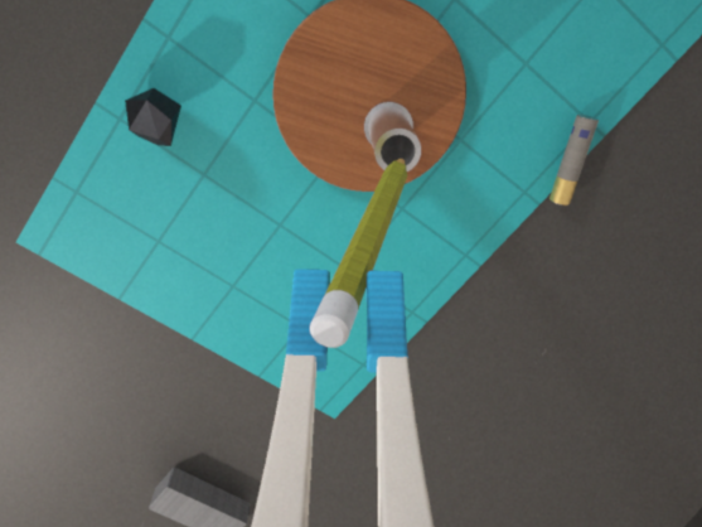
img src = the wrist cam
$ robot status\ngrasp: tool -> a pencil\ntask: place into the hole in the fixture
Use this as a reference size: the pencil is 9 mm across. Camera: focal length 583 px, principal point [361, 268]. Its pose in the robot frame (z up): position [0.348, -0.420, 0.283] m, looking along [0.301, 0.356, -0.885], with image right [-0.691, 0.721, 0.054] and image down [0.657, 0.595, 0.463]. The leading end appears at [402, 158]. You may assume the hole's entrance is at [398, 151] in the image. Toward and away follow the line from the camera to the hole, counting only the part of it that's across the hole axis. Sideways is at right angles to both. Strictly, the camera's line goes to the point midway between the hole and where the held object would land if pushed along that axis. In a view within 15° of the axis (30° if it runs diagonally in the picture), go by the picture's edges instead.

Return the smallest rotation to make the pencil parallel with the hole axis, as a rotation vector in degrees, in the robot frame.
[-9, -11, 0]
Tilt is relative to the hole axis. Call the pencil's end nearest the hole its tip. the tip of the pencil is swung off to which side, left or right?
right
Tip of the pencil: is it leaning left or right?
Right.
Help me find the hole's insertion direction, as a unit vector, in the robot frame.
[0.00, 0.00, -1.00]
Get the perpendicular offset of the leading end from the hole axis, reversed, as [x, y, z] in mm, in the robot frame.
[-0.8, -3.4, 0.0]
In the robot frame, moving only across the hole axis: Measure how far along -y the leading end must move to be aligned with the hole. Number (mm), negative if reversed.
3.4
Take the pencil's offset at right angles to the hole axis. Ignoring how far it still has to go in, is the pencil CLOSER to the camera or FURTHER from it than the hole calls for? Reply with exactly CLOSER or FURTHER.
FURTHER
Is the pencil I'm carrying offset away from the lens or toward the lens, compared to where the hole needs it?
It's offset away from the lens.
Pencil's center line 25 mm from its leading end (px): [393, 179]
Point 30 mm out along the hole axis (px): [407, 175]
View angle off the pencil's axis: 19°
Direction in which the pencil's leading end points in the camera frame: [0.19, -0.47, 0.86]
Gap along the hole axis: 0.3 mm
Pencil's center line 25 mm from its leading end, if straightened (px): [410, 178]
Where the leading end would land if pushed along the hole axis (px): [402, 158]
